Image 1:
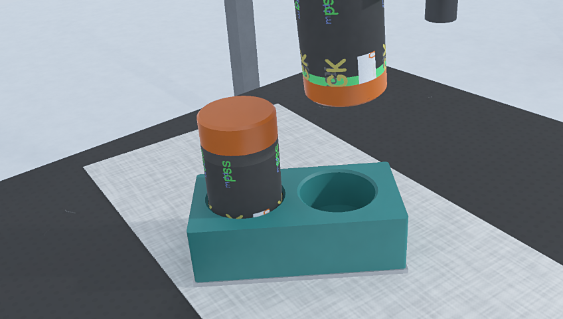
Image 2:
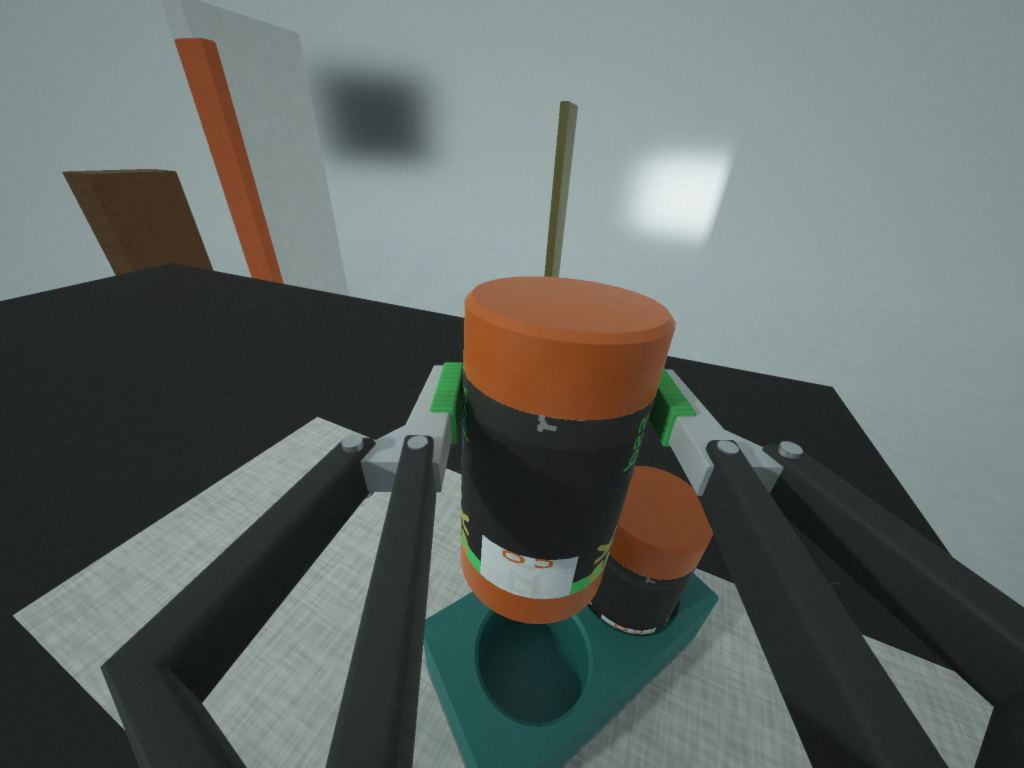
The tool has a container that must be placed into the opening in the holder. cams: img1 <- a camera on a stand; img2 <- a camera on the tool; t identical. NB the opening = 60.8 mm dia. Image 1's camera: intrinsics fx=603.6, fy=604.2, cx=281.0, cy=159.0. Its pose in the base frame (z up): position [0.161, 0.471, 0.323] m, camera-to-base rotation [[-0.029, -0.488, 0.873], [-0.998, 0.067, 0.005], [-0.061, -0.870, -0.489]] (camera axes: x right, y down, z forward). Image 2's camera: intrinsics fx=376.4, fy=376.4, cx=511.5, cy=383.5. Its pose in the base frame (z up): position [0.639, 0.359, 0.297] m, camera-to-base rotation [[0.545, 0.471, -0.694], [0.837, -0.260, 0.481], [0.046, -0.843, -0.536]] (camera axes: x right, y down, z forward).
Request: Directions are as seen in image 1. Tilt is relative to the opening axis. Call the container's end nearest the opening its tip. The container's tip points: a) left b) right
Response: b
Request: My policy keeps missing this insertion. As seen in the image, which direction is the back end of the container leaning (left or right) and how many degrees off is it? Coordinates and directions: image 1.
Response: Left, 4 degrees
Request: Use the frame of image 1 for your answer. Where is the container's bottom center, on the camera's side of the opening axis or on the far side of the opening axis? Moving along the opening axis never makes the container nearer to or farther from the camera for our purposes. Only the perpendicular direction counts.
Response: Camera's side
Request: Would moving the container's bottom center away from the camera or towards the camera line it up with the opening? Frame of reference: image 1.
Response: Away
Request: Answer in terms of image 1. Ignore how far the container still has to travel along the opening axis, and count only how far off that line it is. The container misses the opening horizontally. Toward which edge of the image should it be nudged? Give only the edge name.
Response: left
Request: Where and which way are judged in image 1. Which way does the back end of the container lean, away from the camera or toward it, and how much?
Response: Toward the camera, 3 degrees.
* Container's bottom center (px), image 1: (345, 89)
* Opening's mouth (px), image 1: (337, 189)
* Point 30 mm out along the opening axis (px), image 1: (336, 156)
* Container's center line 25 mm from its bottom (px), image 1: (343, 56)
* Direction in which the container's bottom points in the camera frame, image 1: [0.13, 0.84, 0.53]
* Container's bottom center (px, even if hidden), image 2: (530, 554)
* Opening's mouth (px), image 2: (533, 650)
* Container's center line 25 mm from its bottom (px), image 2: (537, 511)
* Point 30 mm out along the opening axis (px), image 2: (538, 622)
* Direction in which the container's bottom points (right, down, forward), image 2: [-0.08, 0.88, 0.47]
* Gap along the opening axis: 88 mm
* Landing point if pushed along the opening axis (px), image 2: (519, 650)
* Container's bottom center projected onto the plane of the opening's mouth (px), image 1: (346, 191)
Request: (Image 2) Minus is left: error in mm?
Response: -8 mm
